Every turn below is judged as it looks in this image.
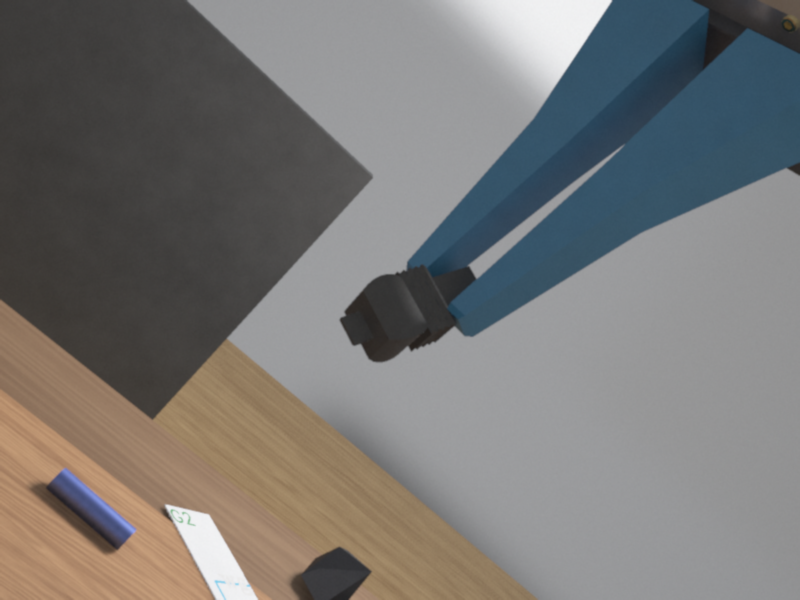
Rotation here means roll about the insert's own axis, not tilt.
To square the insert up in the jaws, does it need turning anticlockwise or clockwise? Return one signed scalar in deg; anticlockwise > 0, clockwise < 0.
+24.0
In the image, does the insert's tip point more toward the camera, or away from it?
Toward
